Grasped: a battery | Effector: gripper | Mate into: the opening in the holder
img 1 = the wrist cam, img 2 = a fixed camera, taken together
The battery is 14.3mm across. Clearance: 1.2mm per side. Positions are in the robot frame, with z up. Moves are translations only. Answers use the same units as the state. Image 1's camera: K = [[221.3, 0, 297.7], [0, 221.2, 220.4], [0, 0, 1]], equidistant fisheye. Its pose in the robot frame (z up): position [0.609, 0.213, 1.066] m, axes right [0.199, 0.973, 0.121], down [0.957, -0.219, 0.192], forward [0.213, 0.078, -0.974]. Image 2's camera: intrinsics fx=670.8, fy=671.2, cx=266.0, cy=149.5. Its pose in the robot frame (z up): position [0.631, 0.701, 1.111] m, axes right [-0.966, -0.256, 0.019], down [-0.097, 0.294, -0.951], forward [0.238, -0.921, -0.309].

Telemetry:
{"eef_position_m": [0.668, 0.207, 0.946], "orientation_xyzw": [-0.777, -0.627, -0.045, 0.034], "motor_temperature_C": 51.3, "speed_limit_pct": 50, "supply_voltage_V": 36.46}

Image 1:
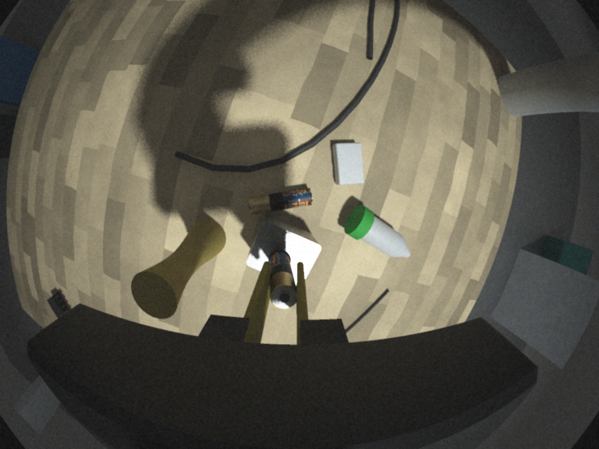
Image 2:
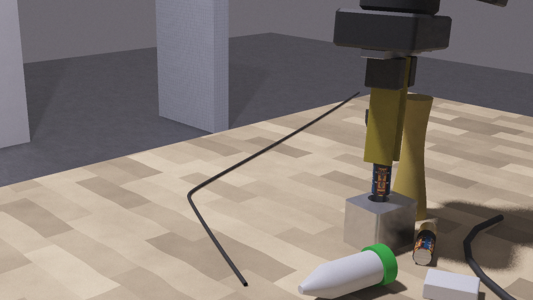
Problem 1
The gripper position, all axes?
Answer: [0.668, 0.207, 0.946]
